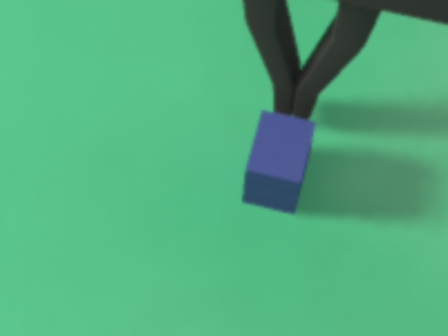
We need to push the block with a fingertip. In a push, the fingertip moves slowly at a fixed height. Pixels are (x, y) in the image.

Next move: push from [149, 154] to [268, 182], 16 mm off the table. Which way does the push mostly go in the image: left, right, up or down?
right

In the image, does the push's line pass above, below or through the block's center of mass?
Below it

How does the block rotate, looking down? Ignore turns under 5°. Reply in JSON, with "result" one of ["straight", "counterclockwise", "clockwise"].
{"result": "counterclockwise"}
